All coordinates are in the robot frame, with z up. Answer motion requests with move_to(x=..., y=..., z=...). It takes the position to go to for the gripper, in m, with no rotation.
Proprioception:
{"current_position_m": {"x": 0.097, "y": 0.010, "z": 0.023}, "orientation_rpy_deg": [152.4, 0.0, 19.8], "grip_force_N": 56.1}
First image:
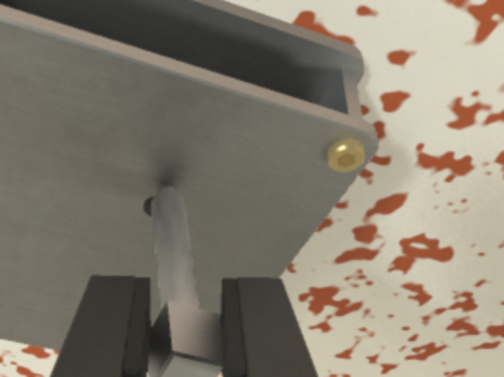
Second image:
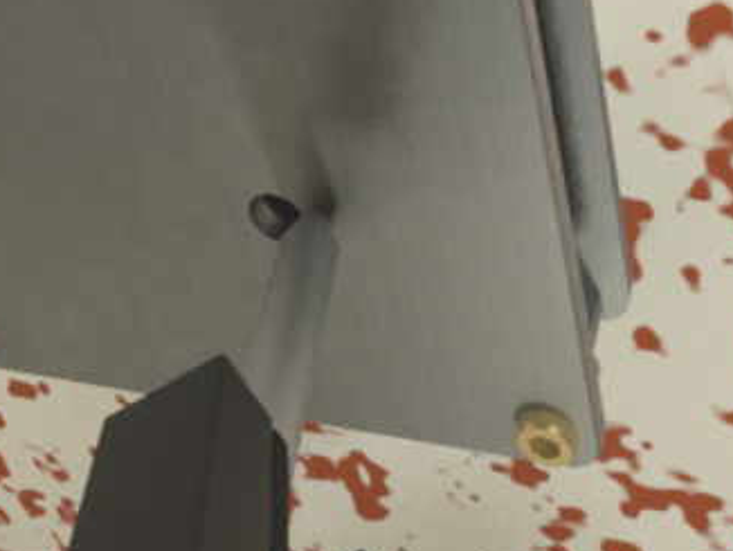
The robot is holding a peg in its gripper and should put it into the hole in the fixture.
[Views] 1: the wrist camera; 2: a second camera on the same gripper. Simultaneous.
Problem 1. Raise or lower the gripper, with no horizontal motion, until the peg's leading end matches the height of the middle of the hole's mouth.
move_to(x=0.097, y=0.010, z=0.022)
